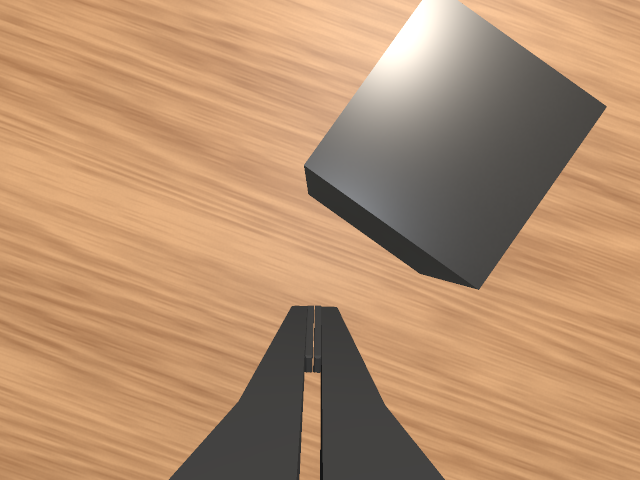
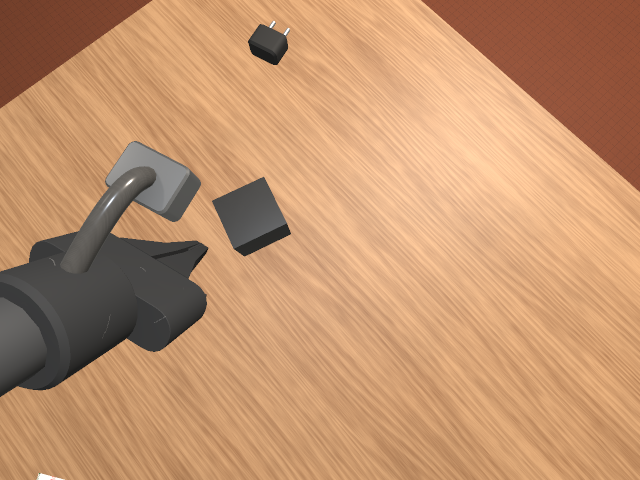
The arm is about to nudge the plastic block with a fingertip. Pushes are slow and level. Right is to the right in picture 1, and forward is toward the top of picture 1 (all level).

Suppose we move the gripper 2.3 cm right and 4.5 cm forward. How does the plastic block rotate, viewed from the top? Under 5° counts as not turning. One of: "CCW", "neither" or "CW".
CW
